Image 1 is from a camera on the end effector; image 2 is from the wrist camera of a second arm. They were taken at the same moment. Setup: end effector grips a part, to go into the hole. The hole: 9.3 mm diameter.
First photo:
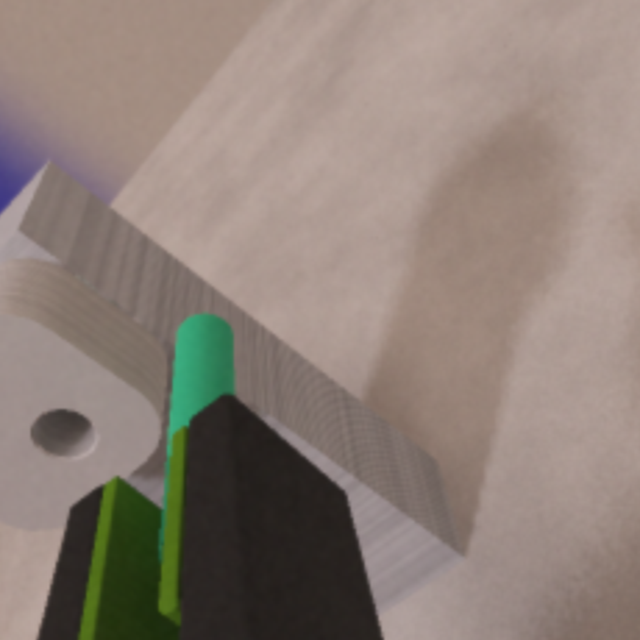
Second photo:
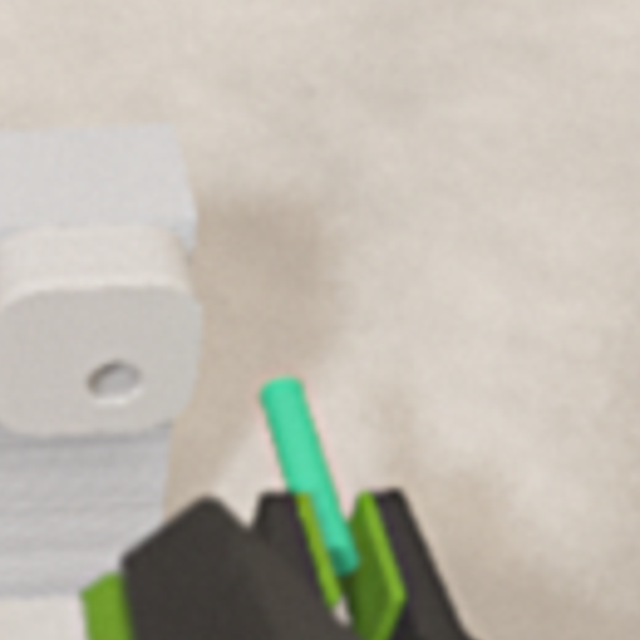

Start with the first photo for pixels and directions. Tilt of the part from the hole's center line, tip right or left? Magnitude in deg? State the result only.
left, 1°
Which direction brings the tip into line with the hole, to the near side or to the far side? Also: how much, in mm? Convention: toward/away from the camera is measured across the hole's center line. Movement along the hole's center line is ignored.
far side, 22.7 mm
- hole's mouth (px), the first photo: (64, 435)
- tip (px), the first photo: (205, 337)
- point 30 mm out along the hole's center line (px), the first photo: (19, 611)
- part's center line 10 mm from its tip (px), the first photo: (203, 383)
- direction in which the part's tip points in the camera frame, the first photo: [0.00, -0.46, 0.89]
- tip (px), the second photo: (281, 392)
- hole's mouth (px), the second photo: (114, 383)
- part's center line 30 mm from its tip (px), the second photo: (322, 528)
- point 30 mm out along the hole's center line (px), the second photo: (139, 519)
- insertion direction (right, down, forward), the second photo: [-0.06, -0.70, 0.71]
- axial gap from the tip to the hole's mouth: 1.9 mm
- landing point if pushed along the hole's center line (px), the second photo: (279, 384)
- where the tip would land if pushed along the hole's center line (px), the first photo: (205, 329)
